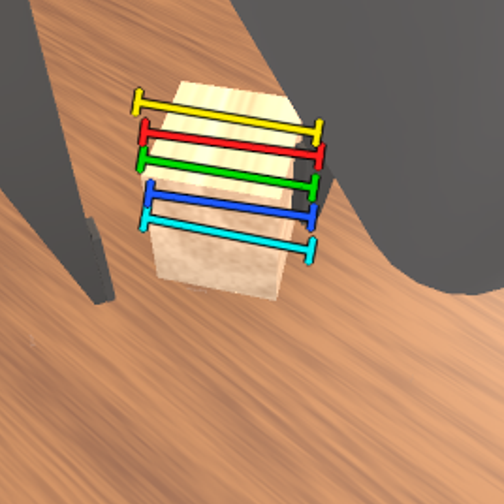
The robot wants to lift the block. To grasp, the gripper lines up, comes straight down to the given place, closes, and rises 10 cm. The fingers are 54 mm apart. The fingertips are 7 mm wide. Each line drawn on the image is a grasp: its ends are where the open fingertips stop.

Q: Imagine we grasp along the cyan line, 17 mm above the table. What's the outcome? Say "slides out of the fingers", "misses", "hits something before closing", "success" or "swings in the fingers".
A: success
